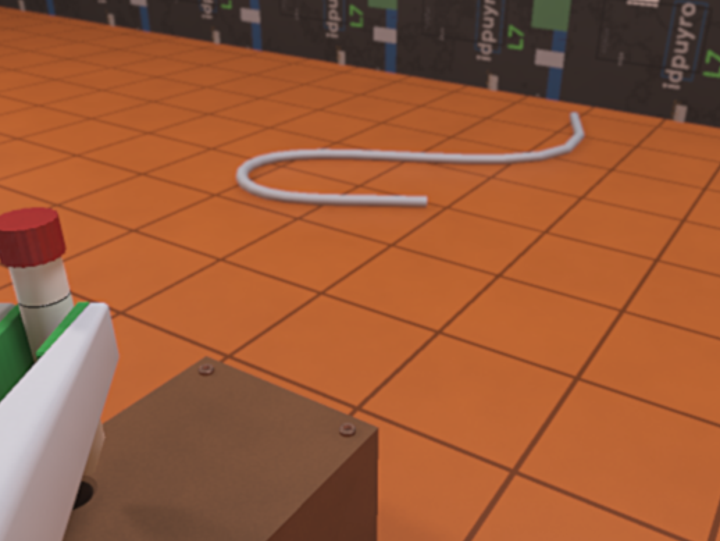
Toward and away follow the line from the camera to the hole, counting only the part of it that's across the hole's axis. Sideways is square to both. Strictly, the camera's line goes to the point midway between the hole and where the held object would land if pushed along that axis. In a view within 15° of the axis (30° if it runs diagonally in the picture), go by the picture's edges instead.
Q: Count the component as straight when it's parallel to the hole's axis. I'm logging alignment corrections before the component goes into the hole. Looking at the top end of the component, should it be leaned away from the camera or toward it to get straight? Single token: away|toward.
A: toward
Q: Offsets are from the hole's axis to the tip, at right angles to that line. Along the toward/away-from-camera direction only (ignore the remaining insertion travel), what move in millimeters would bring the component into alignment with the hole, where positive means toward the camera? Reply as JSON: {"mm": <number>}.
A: {"mm": -3.7}
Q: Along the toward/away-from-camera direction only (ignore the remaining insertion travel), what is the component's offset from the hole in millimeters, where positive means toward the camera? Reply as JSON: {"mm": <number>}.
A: {"mm": 3.7}
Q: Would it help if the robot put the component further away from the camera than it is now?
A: Yes
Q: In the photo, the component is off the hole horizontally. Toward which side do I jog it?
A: The left side
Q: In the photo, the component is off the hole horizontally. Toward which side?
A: The right side
